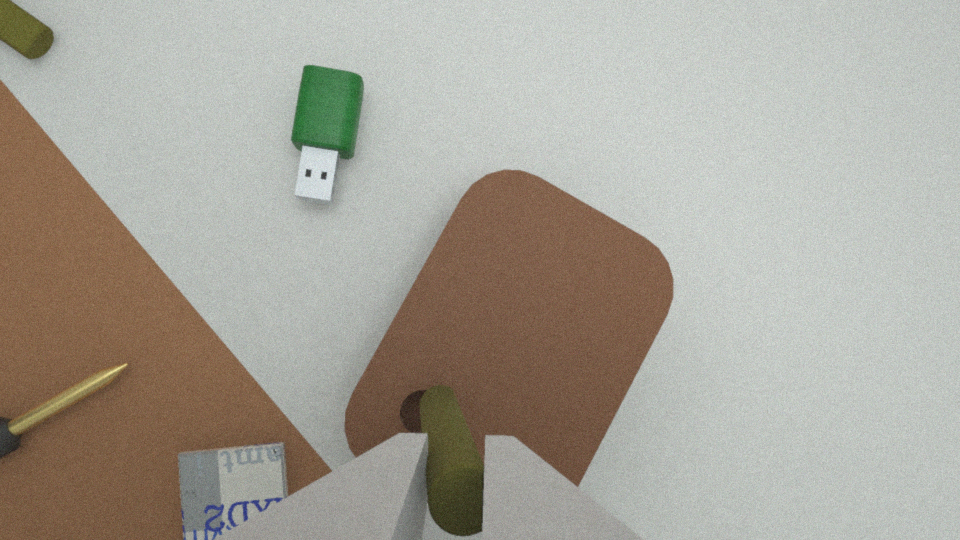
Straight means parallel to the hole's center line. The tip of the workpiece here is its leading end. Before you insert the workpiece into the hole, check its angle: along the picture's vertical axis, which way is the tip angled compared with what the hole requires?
Up

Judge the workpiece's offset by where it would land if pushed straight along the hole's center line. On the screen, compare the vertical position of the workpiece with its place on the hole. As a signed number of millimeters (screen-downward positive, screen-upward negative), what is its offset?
-2 mm

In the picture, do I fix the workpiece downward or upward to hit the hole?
Fix it downward in the picture.

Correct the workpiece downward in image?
Yes

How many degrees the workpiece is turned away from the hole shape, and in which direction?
28° counterclockwise

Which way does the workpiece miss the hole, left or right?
right

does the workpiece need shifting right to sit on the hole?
no
